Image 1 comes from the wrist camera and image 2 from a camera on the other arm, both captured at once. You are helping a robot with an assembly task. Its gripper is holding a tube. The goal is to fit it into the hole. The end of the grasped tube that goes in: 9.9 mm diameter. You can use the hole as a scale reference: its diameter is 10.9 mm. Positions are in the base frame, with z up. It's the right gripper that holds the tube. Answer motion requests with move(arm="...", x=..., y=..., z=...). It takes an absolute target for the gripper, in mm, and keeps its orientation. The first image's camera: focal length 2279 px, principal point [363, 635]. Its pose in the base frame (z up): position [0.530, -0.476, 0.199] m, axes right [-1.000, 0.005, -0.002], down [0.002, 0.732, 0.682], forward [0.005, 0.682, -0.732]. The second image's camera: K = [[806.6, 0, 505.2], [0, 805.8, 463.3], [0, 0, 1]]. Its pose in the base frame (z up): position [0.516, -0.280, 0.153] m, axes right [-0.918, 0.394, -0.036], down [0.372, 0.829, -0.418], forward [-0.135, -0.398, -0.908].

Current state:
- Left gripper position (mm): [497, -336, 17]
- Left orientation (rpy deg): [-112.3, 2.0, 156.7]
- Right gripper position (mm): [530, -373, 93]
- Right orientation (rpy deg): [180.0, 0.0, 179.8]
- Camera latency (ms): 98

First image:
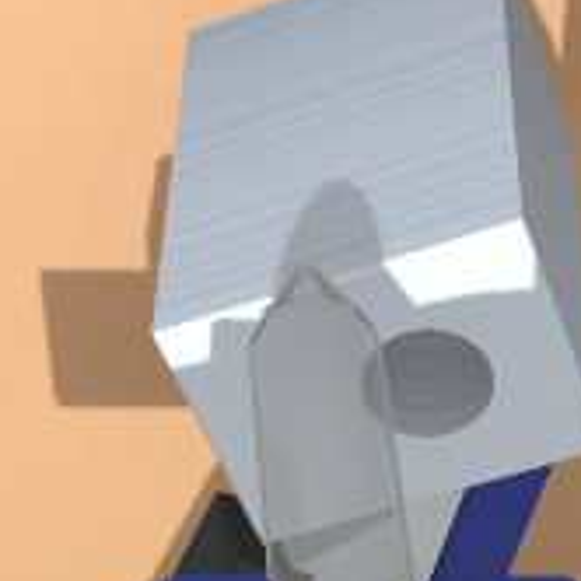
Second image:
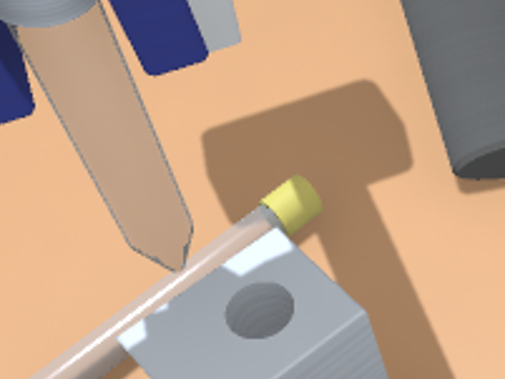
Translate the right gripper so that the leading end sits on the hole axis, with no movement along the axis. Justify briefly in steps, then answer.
Now at [530, -373, 93]
Move by [-10, 12, 0]
x: 530 - 10 = 520
y: -373 + 12 = -361
z: 93 + 0 = 93
Answer: move(arm="right", x=520, y=-361, z=93)
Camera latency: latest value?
98 ms
